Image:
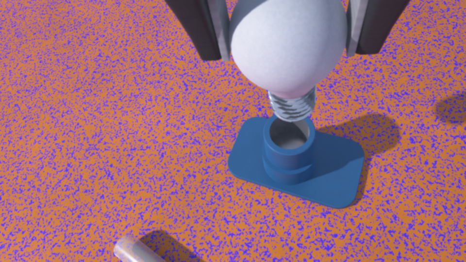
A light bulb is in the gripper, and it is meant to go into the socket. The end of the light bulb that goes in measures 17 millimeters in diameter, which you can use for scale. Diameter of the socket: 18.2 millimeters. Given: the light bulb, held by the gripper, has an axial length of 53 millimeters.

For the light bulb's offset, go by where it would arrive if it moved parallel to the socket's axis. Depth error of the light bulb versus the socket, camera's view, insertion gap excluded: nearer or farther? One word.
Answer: nearer
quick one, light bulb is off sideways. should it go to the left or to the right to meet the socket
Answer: to the left
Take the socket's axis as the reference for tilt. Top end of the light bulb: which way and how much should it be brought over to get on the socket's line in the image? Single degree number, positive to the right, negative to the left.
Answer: 4°
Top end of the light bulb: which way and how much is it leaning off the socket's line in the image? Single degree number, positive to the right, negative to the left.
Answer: -4°
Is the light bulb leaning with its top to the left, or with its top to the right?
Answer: Top to the left
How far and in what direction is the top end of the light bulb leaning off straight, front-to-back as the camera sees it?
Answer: 2° toward the camera
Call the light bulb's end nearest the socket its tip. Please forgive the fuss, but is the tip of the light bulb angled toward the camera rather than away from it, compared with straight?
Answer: No
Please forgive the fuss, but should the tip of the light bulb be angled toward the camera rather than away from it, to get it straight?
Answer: Yes
